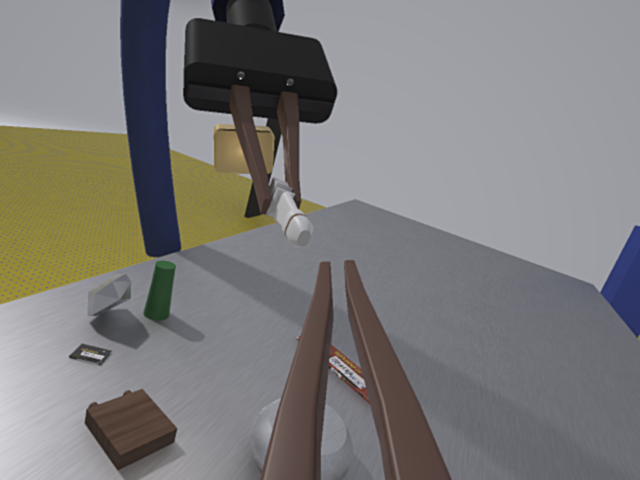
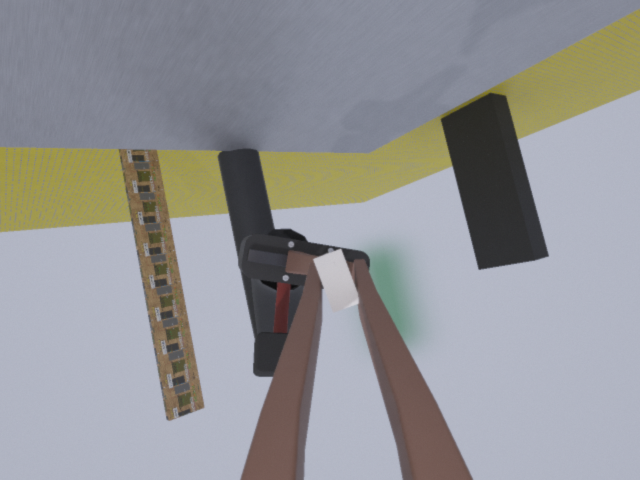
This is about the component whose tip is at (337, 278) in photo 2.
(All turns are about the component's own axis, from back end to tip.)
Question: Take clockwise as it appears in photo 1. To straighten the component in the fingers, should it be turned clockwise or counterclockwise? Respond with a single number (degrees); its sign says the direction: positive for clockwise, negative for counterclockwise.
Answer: -17
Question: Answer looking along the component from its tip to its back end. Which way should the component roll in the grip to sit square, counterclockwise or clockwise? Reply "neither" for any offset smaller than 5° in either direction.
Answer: Counterclockwise
